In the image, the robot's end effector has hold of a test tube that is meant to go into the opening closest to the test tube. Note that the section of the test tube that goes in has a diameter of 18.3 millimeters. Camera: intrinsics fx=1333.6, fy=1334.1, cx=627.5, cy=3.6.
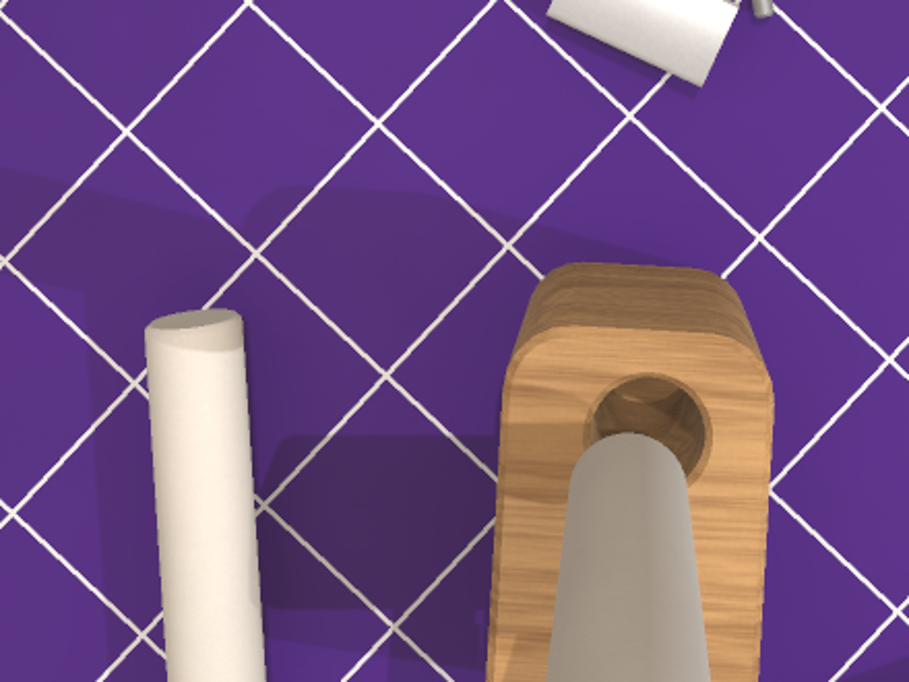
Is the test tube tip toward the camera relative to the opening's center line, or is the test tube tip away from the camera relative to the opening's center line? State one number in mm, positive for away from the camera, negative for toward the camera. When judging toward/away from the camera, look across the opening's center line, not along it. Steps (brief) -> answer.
Tip at (628, 489), opening at (647, 437)
Gap along the axis ≈ 10.4 mm
Pushed straight in, it lands at (628, 466)
Its miss has a component of 28.7 px away from the camera
Scale that way ≈ 6.14 px/mm
Offset = 28.7 / 6.14 = 4.7 mm
Answer: 4.7
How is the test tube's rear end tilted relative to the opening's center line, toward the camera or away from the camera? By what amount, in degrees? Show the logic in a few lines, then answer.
If it were straight, the test tube would be seen about 20° from end-on
It's seen about 20° from end-on
Its rear end leans 20 - 20 = 0°
Answer: 0°
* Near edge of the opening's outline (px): (646, 379)
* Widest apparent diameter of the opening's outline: 116 px
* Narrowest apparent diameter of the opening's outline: 115 px
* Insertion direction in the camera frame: [0.00, 0.00, 1.00]
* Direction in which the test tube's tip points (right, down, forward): [0.00, 0.00, 1.00]
